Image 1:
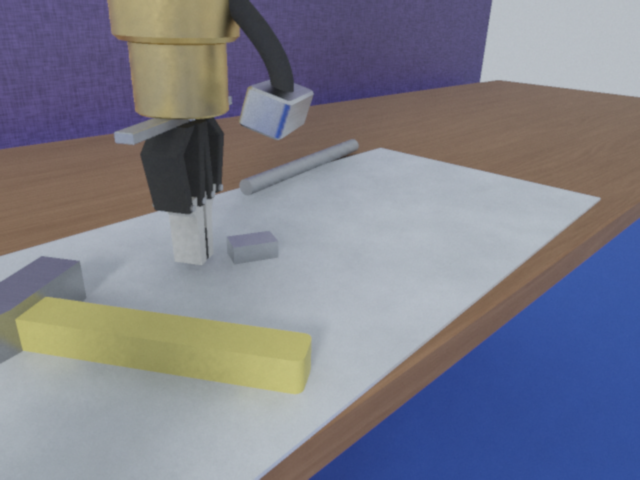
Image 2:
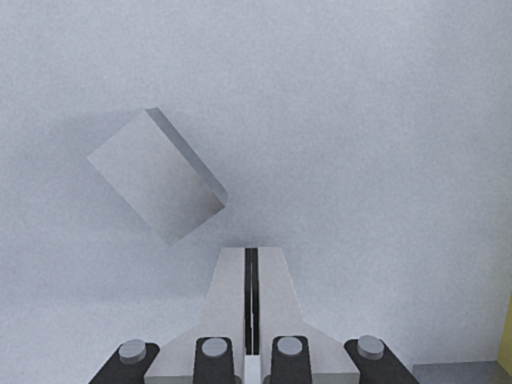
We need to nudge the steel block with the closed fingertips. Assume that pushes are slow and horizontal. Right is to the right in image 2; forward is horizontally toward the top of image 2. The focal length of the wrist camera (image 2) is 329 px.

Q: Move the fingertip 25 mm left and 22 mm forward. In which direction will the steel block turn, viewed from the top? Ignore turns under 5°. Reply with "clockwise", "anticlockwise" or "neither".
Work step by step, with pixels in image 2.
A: The push goes from (251, 275) to (170, 213).
In image 2, it goes mostly left.
The center of mass is at (163, 177).
The push's line passes below the center of mass.
Pushing left, below the center of mass, turns it clockwise.
Answer: clockwise

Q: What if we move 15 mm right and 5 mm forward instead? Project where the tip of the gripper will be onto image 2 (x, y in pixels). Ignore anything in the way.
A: (298, 261)

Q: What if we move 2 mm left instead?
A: (245, 275)
